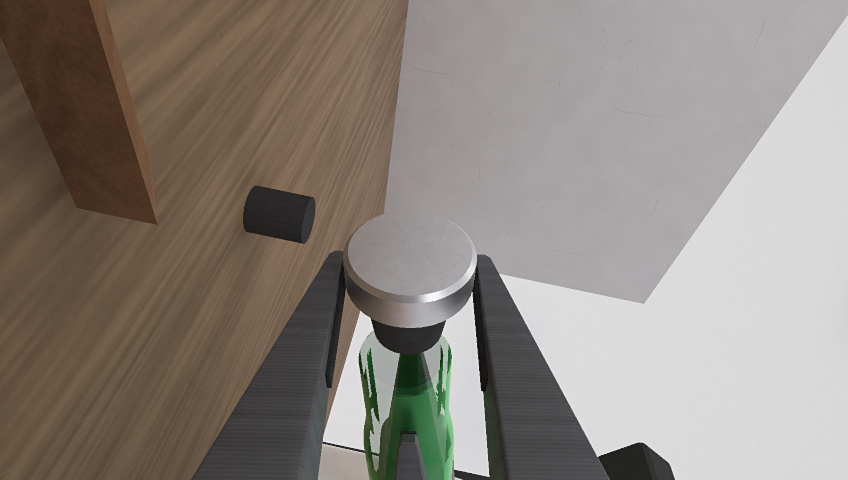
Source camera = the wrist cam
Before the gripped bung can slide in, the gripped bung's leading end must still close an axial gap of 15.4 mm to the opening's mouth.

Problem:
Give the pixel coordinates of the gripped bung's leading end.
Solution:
(408, 326)
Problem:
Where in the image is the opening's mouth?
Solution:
(405, 355)
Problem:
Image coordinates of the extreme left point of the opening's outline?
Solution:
(367, 356)
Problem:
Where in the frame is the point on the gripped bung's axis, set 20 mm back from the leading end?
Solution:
(410, 263)
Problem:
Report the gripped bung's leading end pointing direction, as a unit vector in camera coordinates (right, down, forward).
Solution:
[-0.03, 0.73, 0.69]
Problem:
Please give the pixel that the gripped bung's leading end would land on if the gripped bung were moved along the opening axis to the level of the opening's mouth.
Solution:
(409, 365)
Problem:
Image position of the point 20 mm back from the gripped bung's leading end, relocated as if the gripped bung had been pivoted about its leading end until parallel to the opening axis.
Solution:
(406, 263)
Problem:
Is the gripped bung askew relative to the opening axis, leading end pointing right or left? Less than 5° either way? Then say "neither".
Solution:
neither
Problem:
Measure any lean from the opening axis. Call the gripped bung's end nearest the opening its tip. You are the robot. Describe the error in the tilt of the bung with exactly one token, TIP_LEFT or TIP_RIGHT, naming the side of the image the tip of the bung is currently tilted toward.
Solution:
TIP_LEFT
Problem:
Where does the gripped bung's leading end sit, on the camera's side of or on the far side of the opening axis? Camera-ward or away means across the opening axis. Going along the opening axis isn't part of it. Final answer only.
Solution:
camera's side
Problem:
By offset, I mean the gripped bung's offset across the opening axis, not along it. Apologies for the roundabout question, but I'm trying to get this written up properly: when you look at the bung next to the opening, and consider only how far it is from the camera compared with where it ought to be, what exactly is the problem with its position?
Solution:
It's too close to the camera
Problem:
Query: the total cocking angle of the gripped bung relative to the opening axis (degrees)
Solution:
2°
